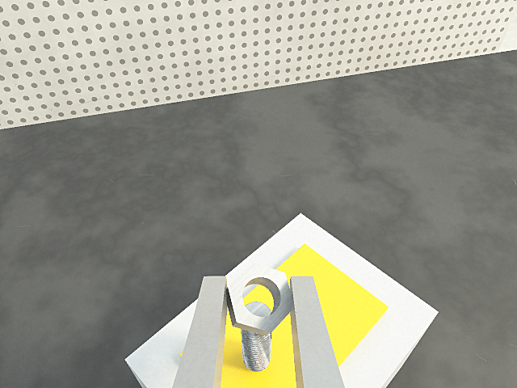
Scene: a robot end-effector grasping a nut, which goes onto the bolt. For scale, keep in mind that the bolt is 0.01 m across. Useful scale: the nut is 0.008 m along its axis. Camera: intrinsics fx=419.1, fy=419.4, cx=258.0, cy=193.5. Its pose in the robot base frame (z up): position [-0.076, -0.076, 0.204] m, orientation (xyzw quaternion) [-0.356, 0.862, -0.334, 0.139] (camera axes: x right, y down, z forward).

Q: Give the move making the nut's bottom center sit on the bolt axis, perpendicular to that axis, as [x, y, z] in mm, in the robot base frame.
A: [0.7, -0.7, 0.0]
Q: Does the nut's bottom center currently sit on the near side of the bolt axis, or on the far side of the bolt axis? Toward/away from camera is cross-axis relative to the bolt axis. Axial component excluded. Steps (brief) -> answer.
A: Bottom at (255, 302), bolt at (256, 315)
Gap along the axis ≈ 10.3 mm
Pushed straight on, it lands at (256, 319)
Its miss has a component of 3.2 px to the near side
Scale that way ≈ 3.15 px/mm
Offset = 3.2 / 3.15 = 1.0 mm
So: near side
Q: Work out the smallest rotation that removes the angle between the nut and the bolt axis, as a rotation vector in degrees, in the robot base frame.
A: [5, 20, 0]
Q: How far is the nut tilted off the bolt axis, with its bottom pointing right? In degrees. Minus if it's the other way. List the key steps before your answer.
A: Bottom at (255, 302)
10 mm back along its center line: (262, 295)
If it were straight, that would be at (255, 283)
The difference has a component of 7.1 px right
At about 3.85 px/mm, that's 7.1 / 3.85 = 1.8 mm
Its rear end leans asin(1.8 / 10) = 10° that way, so its bottom points left
So: -10
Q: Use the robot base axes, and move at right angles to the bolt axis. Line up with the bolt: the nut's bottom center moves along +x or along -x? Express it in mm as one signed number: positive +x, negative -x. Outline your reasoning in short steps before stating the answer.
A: Move right ≈ 0.0 mm, along [-0.70, -0.72, 0.00]
Move to the far side ≈ 1.0 mm, along [0.72, -0.70, 0.00]
x: 0.0 × -0.7 + 1.0 × 0.72 = 0.7 mm
So: 0.7
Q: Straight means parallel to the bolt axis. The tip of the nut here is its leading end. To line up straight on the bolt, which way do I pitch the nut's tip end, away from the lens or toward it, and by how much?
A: Toward the lens, 18°
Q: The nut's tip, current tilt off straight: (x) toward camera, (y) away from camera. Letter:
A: y
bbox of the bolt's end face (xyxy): [240, 301, 272, 331]
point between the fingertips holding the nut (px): (258, 288)
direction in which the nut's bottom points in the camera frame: [-0.19, 0.41, 0.89]
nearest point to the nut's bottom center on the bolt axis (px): (255, 299)
